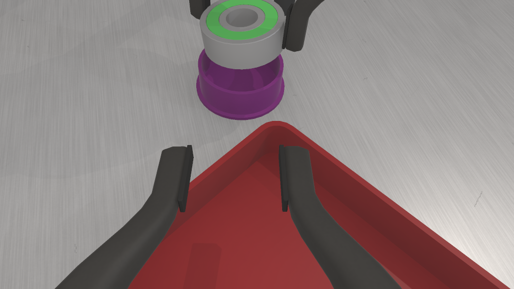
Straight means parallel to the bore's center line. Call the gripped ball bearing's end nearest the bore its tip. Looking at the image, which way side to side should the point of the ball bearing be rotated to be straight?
Left

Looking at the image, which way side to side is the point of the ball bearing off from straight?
Right

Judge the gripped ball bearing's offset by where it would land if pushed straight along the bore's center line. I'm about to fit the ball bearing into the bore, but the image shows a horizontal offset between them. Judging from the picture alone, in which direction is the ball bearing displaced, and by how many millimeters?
Right, 1.4 mm.

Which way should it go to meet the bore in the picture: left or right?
Left

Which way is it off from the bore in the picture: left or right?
Right

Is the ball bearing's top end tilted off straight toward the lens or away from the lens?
Away from the lens, 3 degrees.

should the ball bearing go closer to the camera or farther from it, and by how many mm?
closer to the camera, 3.6 mm

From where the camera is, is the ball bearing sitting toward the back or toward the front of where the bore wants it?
back

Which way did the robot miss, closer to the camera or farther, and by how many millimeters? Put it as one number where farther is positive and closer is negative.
+3.6 mm
